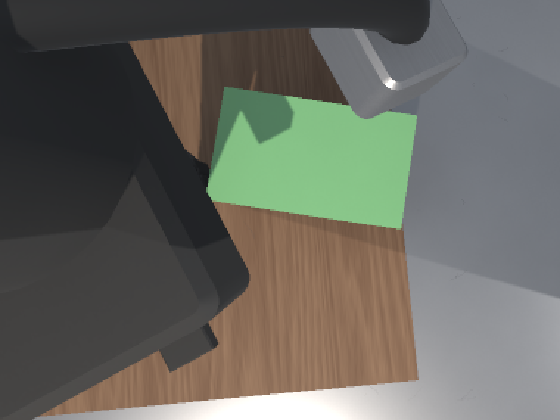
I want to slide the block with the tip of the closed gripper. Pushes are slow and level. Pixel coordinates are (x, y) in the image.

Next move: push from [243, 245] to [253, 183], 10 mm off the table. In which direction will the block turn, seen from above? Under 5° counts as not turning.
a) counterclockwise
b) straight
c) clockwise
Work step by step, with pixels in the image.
In the image, it goes mostly up.
The center of mass is at [315, 163]. Projected to the push's height, it's at [317, 167].
The push's line passes left of the center of mass.
Pushing up, left of the center of mass, turns it clockwise.
Answer: c
